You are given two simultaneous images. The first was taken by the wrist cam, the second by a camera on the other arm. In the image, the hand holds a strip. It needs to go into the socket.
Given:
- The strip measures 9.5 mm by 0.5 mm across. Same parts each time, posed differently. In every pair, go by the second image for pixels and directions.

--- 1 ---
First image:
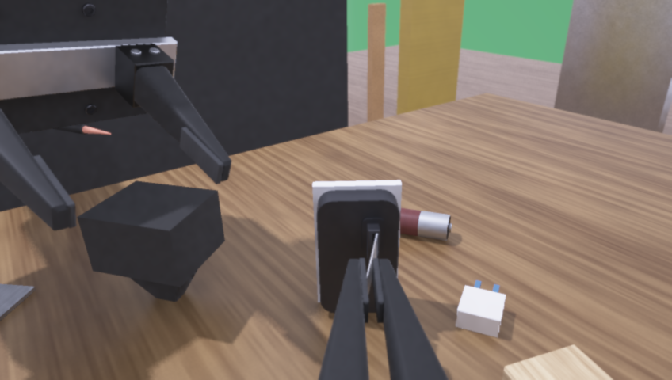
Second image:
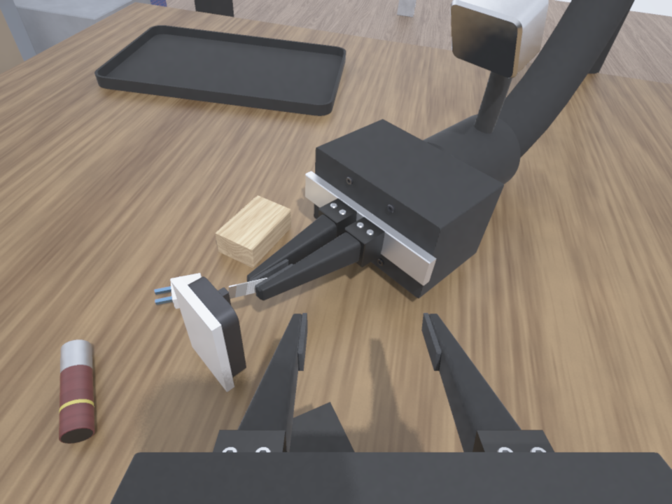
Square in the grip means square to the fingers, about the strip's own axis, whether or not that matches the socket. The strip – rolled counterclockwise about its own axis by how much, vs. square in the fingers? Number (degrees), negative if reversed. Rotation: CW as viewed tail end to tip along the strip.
4
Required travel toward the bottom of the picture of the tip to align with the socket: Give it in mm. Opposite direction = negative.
2
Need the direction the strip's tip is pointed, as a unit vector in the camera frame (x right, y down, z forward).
[-0.84, 0.18, -0.51]

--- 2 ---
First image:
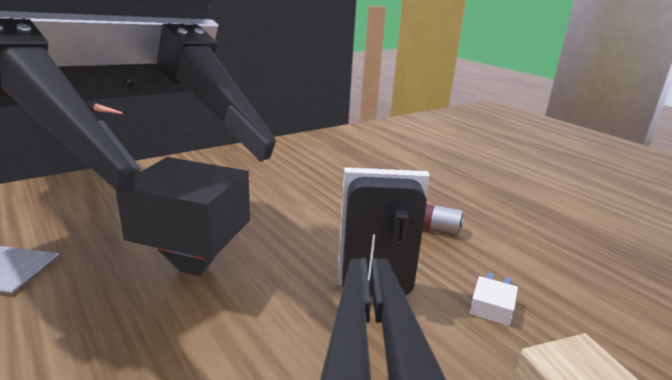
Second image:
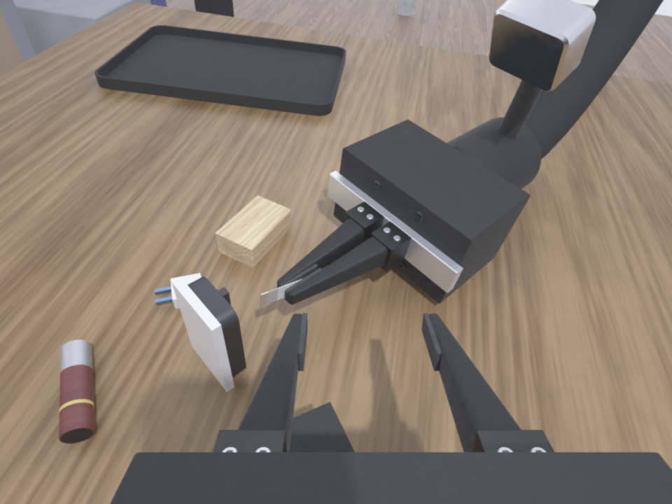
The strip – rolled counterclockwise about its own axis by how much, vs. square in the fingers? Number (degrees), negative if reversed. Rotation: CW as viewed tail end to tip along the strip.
-1
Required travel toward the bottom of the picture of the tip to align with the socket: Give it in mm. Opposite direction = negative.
-10
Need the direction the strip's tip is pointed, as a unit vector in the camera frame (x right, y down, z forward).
[-0.80, 0.28, -0.52]

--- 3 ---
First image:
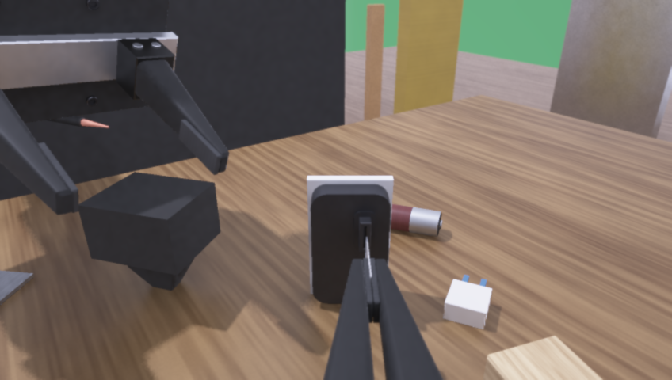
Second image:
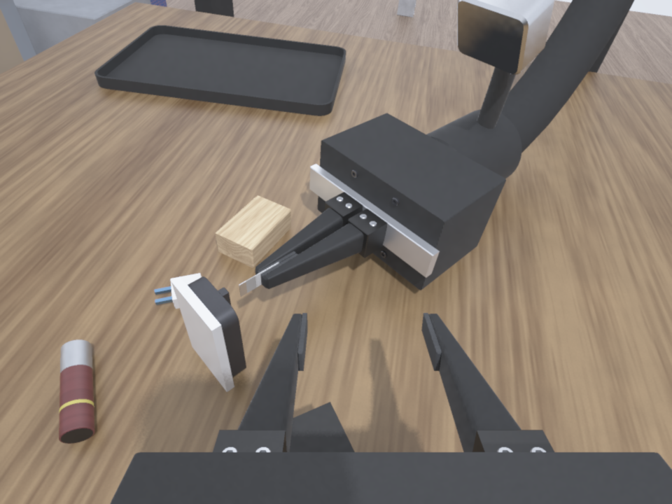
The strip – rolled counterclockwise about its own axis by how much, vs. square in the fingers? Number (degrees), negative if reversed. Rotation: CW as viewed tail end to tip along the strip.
0
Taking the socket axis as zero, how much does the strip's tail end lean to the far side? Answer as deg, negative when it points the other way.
0
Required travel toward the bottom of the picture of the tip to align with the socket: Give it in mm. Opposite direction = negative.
0
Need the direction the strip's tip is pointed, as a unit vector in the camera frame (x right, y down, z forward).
[-0.73, 0.45, -0.51]

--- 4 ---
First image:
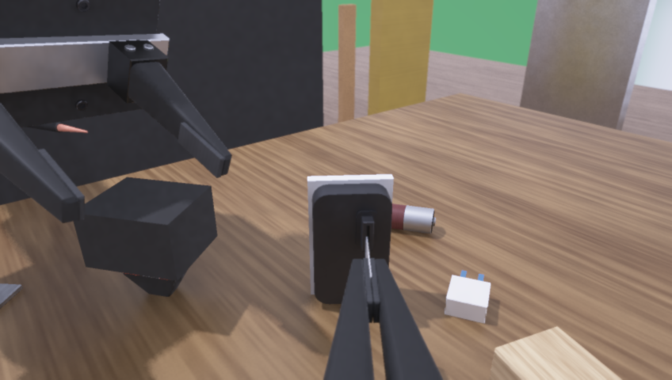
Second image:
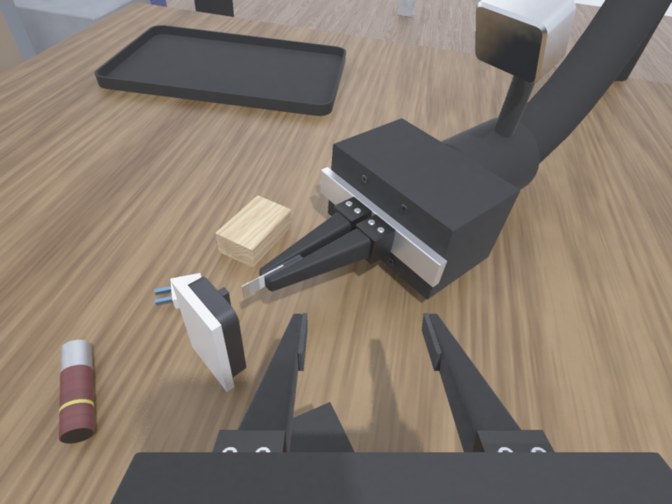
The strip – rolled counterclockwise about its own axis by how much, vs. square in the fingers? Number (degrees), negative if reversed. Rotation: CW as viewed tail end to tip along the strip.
0
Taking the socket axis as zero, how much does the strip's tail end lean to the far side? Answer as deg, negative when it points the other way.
-2
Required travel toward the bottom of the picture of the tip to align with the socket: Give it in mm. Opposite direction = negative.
-1
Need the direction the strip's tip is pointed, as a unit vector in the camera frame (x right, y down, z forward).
[-0.77, 0.42, -0.48]

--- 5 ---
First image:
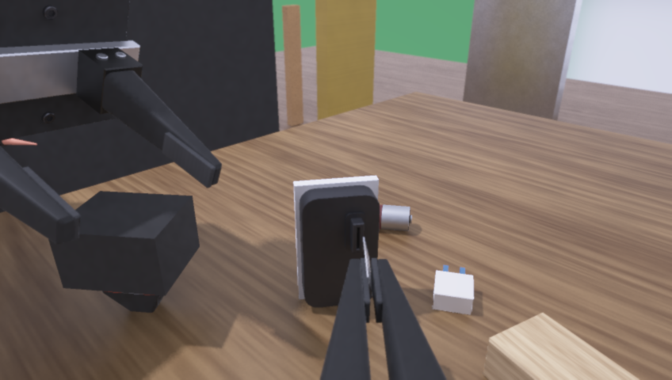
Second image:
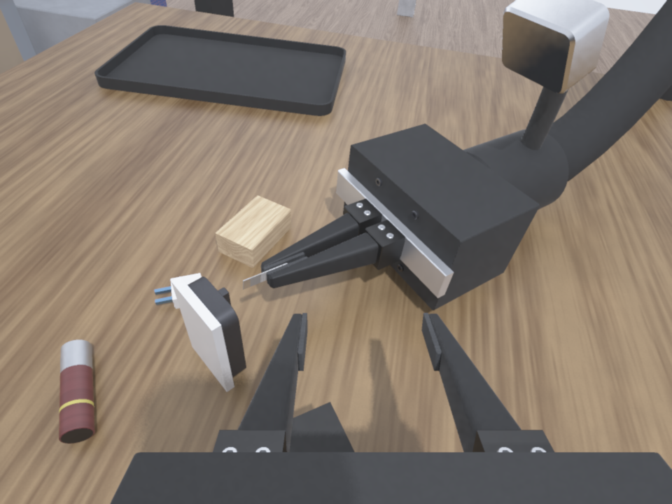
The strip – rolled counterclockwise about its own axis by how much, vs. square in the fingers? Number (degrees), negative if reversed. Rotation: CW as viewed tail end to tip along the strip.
13
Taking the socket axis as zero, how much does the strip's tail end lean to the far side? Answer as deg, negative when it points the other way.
-6
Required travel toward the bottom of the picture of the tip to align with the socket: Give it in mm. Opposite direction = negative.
2
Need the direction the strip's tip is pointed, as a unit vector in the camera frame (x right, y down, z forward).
[-0.84, 0.34, -0.42]

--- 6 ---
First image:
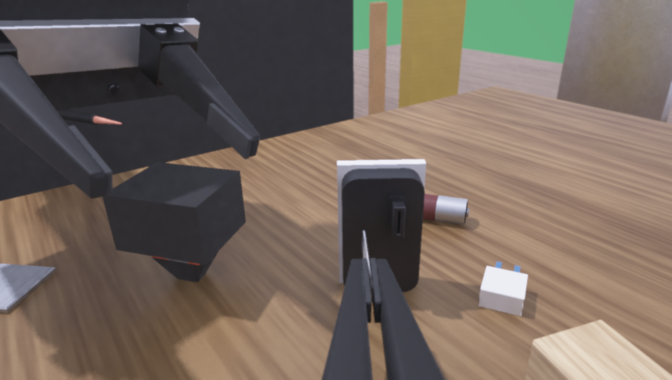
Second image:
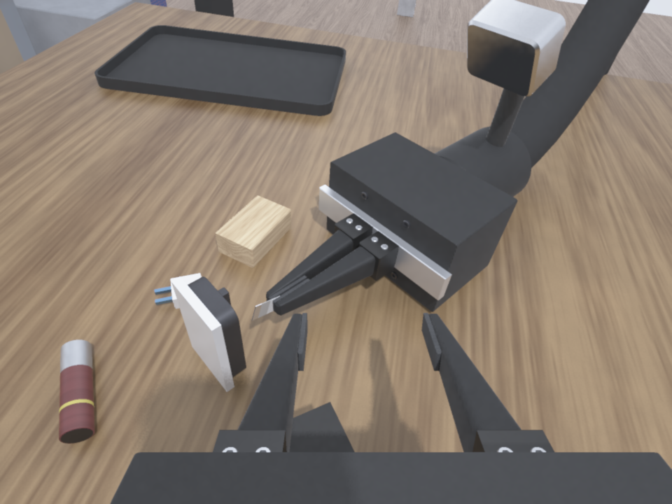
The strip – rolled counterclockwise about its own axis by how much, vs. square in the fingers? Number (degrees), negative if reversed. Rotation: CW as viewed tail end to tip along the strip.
-1
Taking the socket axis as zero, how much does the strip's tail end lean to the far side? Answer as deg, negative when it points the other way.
18
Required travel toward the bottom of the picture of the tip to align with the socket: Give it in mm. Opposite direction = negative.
-14
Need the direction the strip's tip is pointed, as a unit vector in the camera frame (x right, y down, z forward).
[-0.62, 0.23, -0.75]
